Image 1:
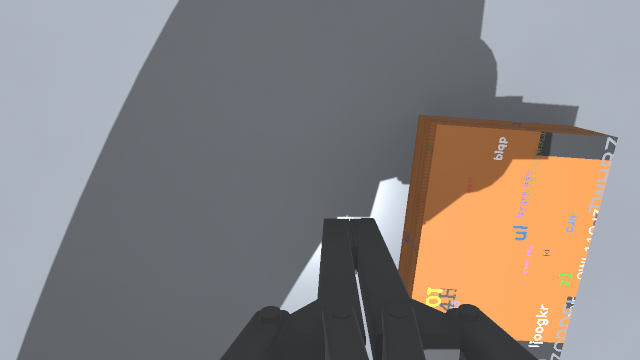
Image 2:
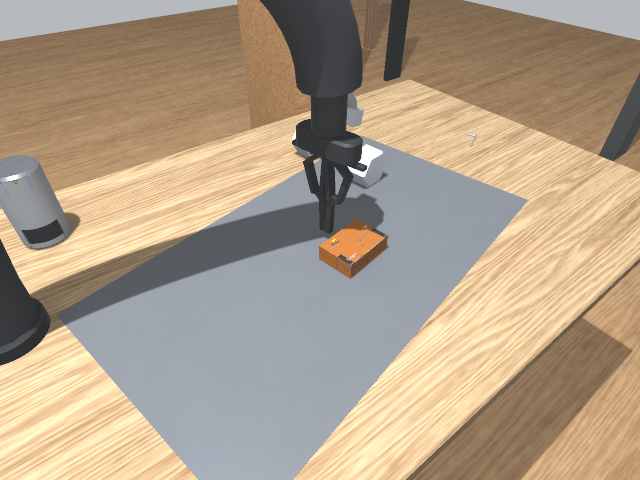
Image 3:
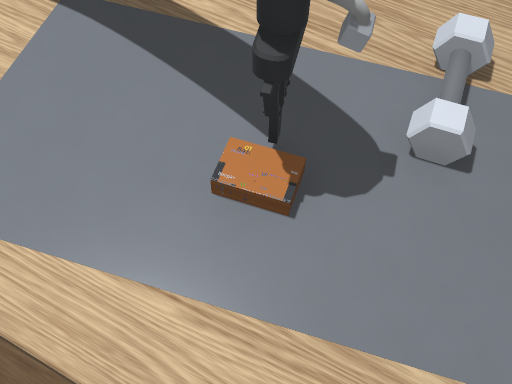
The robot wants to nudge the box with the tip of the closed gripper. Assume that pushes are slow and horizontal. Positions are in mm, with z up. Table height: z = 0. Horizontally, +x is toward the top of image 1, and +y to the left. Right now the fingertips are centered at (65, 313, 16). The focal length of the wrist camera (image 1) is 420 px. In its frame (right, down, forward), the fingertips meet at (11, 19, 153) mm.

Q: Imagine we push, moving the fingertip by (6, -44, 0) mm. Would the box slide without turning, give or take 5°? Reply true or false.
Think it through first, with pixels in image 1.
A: The push goes from (348, 230) to (470, 216).
In image 1, it goes mostly right.
The center of mass is at (488, 237). Projected to the push's height, it's at (491, 240).
The push's line passes above the center of mass.
Pushing right, above the center of mass, turns it clockwise.
Answer: false
